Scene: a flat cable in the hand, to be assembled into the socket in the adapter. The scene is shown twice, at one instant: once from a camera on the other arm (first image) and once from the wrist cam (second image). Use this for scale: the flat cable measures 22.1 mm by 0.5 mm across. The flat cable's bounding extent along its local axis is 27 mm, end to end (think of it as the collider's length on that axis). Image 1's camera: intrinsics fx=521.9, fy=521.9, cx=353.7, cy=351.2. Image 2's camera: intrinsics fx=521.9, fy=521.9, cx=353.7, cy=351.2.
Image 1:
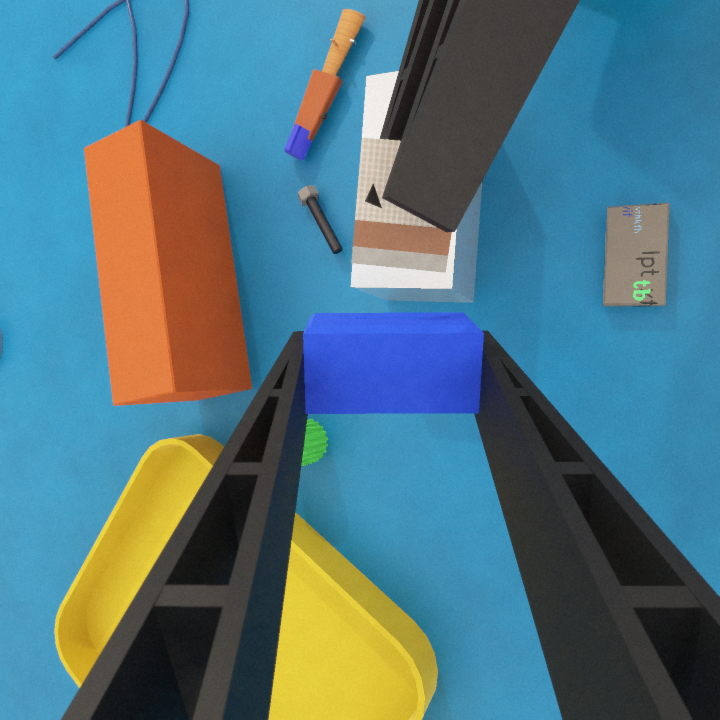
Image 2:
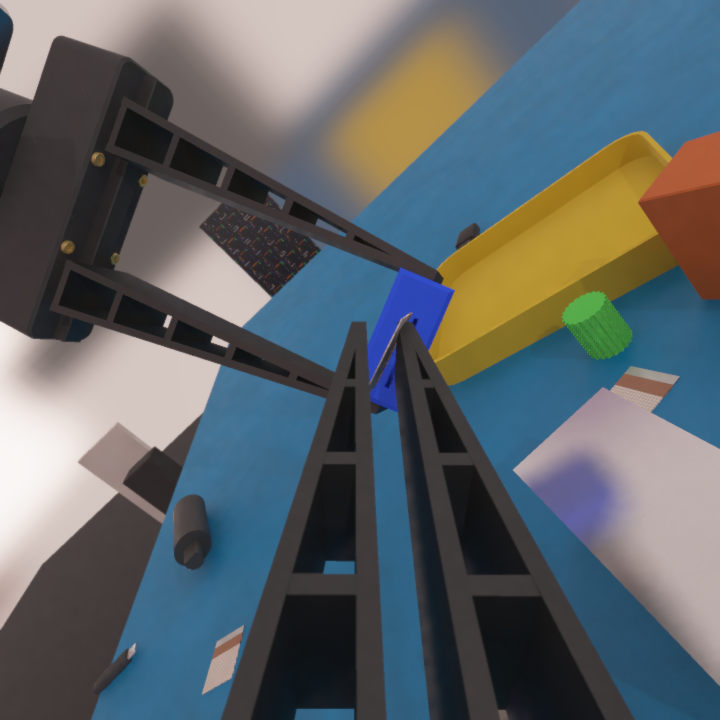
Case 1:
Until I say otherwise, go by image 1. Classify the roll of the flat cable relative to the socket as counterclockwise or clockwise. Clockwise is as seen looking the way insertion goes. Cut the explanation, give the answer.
Clockwise
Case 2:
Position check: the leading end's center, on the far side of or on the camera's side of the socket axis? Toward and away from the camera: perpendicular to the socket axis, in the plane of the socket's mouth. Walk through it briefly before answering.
Leading end at x=398, y=267, socket at x=403, y=317
Gap along the axis ≈ 12.5 mm
Pushed straight in, it lands at x=397, y=320
Its miss has a component of 2.9 px towards the camera
Scale that way ≈ 0.85 px/mm
Offset = 2.9 / 0.85 = 3.4 mm
Answer: Camera's side
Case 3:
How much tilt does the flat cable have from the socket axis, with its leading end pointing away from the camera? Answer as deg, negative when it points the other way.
6
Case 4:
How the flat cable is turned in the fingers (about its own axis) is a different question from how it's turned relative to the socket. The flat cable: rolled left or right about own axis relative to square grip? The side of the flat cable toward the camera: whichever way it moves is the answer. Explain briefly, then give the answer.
Across its leading end, its midline runs from x=353, y=263 to x=443, y=272
Square in the fingers, that would run from x=356, y=267 to x=438, y=267
So it's rolled about 25° left
Answer: Left
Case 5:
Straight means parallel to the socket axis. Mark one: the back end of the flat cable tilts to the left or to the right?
right
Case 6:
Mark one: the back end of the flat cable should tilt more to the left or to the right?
left
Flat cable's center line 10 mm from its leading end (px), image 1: x=403, y=224
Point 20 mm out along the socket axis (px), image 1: x=405, y=234
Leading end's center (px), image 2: x=394, y=347
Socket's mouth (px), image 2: x=401, y=353
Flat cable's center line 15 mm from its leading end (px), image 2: x=387, y=355
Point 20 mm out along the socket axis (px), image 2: x=403, y=360
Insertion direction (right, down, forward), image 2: [0.06, -0.09, 0.99]
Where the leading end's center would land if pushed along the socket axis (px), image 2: x=393, y=344
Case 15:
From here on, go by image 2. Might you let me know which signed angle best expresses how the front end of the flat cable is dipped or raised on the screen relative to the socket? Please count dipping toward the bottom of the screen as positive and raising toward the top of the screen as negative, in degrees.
-2°
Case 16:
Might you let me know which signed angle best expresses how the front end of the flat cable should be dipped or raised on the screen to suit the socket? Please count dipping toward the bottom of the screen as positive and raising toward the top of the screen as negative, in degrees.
+2°
